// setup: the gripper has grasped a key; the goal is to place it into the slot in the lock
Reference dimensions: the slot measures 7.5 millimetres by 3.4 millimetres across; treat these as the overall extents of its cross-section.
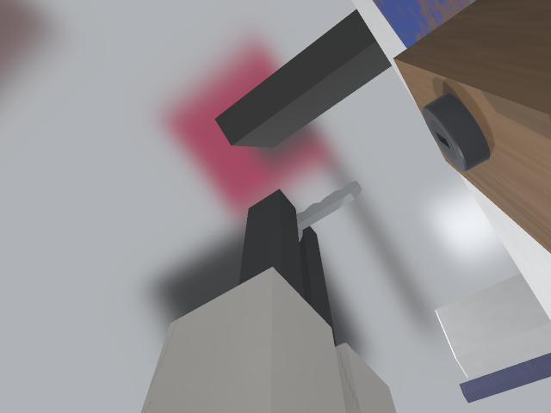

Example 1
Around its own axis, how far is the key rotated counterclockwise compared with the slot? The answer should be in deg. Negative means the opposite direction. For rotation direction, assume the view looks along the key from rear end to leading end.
-3

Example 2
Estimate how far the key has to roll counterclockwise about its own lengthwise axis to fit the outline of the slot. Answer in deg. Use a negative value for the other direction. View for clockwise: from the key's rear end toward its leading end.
+3

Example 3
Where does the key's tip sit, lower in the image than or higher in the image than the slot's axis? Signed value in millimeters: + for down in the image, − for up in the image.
-1

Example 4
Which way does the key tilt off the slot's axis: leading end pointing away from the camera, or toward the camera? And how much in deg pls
1° away
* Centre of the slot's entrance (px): [442, 139]
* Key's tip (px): [359, 185]
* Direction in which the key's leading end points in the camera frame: [0.81, -0.51, -0.29]
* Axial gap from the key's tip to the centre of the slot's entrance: 26 mm
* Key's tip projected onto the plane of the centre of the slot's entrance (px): [441, 137]
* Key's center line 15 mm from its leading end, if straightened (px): [316, 210]
